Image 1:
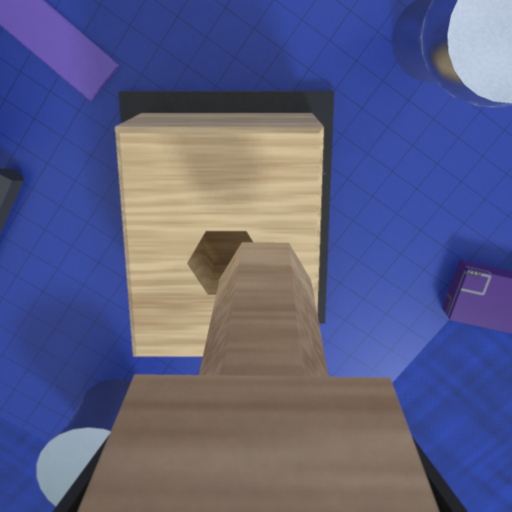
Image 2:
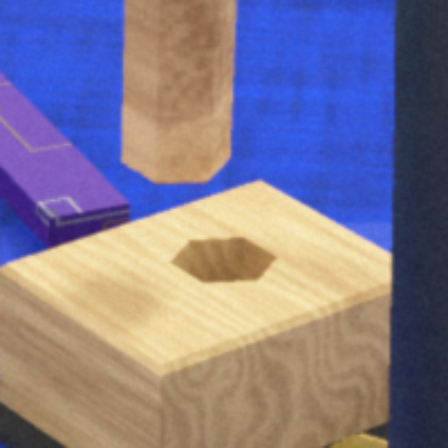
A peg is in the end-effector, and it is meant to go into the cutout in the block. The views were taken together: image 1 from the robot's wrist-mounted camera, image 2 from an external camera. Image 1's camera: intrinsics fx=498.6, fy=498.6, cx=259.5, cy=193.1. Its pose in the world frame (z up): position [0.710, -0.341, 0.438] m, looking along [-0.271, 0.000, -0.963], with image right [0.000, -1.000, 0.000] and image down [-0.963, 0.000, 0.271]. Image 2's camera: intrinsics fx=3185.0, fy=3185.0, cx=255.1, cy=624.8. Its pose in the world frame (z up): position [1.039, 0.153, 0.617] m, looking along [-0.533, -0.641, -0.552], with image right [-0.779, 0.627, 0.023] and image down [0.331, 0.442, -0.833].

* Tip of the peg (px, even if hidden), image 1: (265, 277)
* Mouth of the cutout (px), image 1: (226, 263)
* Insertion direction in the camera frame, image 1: [0.00, -0.27, 0.96]
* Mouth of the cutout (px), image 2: (223, 260)
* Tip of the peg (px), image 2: (175, 164)
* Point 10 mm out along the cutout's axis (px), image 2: (224, 218)
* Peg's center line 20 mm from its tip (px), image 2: (178, 78)
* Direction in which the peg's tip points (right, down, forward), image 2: [-0.04, 0.83, 0.56]
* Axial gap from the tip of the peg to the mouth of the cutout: 19.8 mm
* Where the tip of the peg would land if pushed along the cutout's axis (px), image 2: (174, 246)
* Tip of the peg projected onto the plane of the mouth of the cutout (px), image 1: (264, 248)

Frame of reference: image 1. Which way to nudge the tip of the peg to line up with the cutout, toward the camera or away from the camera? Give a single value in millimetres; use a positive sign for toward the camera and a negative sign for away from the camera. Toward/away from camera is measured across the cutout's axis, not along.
-5.5

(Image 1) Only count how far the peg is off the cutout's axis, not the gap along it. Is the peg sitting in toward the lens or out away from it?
in

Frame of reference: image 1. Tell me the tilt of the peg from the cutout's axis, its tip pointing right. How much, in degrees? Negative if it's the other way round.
1.0

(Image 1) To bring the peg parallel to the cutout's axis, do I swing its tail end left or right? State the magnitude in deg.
1.0° right
